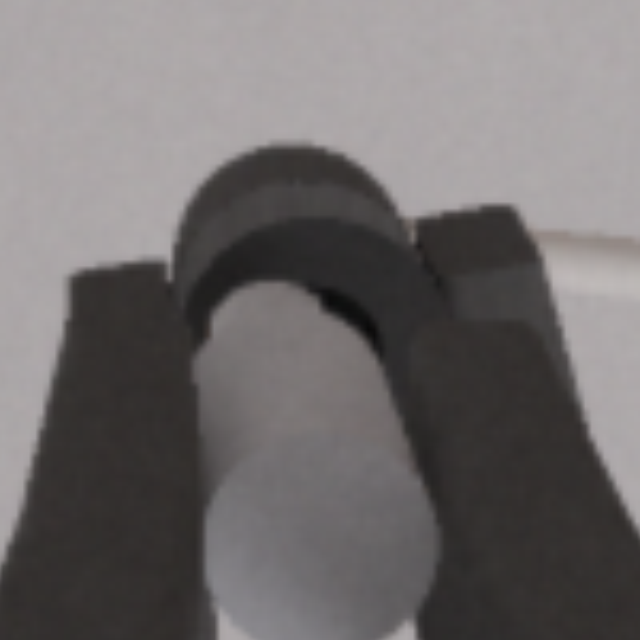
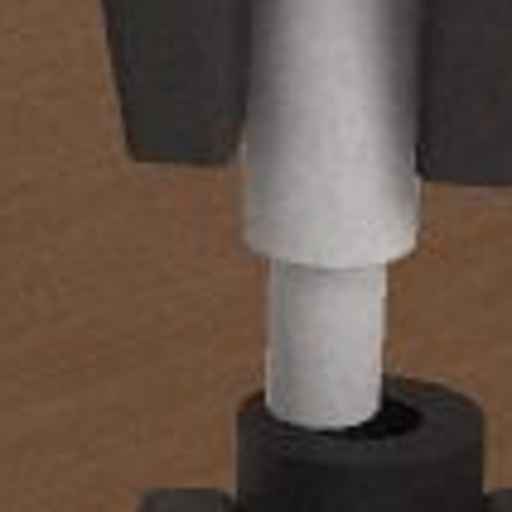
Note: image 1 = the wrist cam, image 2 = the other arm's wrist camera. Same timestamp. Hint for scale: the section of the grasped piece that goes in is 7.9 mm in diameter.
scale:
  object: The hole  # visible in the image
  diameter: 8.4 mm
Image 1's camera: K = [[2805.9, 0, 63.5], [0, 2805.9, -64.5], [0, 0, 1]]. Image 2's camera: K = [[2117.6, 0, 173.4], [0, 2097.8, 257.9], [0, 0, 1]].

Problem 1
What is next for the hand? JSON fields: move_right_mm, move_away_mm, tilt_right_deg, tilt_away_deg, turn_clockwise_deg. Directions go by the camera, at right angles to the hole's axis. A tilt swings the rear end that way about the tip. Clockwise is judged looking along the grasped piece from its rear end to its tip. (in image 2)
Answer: {"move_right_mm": 2.7, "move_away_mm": -1.0, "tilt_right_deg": -1, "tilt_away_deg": 4, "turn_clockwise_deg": 0}
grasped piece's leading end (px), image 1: (269, 341)
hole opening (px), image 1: (314, 353)
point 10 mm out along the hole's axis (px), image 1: (323, 391)
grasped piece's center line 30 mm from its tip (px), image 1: (310, 506)
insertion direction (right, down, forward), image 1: [0.03, -0.07, 1.00]
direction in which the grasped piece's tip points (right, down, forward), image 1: [0.00, -0.14, 0.99]
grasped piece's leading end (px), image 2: (322, 404)
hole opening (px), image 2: (360, 416)
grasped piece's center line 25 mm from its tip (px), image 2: (336, 60)
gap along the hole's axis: 0.4 mm
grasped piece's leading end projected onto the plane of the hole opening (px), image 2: (322, 410)
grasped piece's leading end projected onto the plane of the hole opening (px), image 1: (269, 340)
